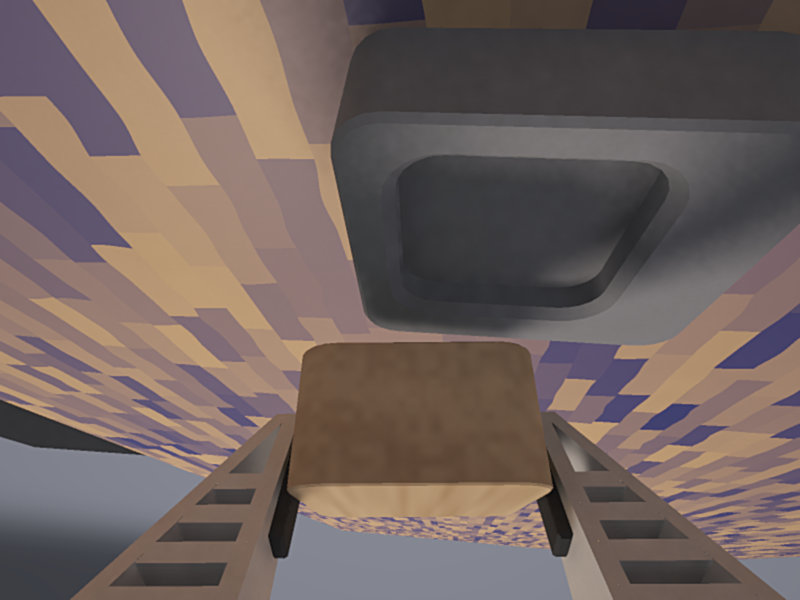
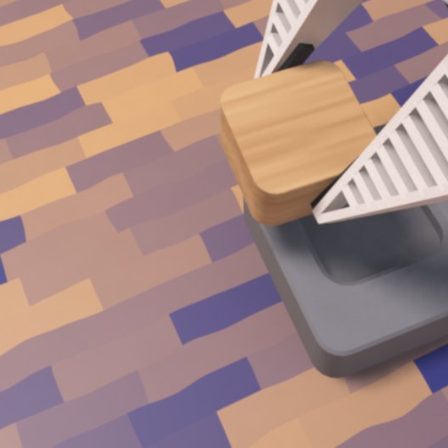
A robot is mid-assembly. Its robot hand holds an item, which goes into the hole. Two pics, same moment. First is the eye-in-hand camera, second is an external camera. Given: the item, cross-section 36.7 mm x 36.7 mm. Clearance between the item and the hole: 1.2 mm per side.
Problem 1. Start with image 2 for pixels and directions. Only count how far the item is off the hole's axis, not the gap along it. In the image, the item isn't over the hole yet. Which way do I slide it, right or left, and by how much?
Right, 23.5 mm
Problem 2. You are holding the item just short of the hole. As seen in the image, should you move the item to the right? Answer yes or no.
Yes
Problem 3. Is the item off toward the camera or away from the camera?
away from the camera
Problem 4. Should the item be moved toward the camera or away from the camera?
toward the camera
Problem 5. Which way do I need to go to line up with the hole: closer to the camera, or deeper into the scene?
Closer to the camera.
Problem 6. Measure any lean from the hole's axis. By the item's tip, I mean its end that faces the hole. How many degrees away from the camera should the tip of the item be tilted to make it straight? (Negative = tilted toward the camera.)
-4.1°
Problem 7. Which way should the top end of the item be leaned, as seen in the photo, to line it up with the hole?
Left
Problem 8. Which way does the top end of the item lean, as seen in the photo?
Right
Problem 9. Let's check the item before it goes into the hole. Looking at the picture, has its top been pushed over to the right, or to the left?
Right
